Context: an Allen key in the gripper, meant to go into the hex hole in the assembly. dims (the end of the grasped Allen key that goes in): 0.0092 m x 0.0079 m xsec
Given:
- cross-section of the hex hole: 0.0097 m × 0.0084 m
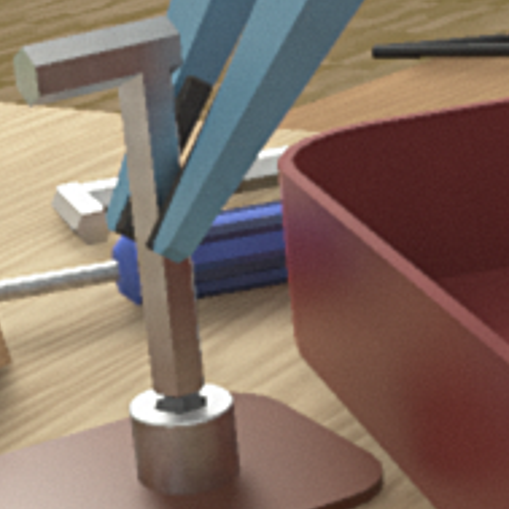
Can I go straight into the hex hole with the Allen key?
Yes. It's lined up and straight, so slide it straight in.
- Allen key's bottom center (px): (179, 389)
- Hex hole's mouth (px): (180, 402)
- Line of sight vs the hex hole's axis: 67.5°
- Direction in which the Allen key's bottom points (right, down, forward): [0.13, 0.95, 0.28]
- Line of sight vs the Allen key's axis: 67.7°
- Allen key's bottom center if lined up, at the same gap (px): (179, 389)
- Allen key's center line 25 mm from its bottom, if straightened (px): (161, 239)
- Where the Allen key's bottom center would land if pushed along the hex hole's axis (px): (180, 402)
